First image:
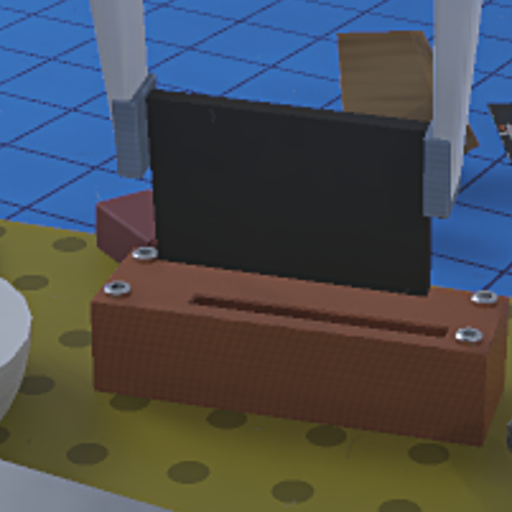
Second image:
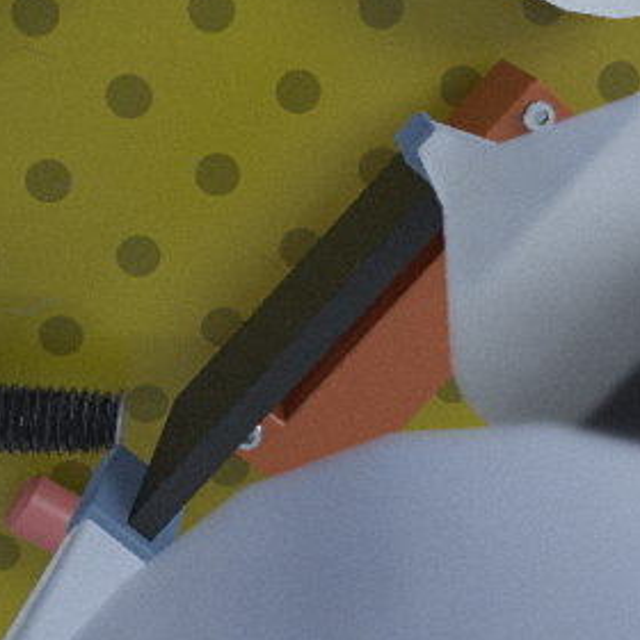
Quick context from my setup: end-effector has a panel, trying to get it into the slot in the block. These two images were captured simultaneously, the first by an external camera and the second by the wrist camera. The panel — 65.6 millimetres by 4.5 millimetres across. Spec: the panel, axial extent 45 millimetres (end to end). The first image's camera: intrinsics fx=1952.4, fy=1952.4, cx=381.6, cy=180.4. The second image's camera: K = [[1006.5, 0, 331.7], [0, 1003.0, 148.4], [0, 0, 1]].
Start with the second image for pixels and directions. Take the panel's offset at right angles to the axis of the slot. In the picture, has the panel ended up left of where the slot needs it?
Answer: Yes
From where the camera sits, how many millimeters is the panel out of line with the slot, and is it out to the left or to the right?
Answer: 13 mm, to the left
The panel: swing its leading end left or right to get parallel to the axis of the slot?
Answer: left
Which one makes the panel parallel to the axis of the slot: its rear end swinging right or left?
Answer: right
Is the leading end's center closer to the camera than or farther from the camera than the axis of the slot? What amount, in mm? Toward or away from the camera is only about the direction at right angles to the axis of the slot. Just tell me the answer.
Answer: 21 mm closer
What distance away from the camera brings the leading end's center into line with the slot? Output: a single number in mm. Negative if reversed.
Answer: 21
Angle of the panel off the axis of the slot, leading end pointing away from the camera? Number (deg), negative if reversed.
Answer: 7.0
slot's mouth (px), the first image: [317, 315]
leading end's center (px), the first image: [292, 273]
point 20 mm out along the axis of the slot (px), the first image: [318, 243]
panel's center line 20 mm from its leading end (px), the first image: [290, 202]
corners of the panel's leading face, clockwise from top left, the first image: [163, 250], [430, 287], [426, 298], [157, 260]
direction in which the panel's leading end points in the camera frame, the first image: [0.00, 0.85, 0.53]
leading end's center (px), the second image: [299, 279]
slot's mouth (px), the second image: [378, 307]
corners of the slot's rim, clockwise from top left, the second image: [475, 185], [492, 199], [284, 424], [267, 411]
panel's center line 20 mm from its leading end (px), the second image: [295, 314]
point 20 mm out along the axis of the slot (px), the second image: [394, 347]
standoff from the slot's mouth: 24 mm
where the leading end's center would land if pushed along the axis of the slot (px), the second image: [289, 237]
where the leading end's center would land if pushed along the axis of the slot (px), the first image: [292, 361]
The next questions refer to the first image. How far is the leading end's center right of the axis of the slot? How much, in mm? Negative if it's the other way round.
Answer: -6
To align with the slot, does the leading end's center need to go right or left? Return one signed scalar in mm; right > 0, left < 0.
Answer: 6
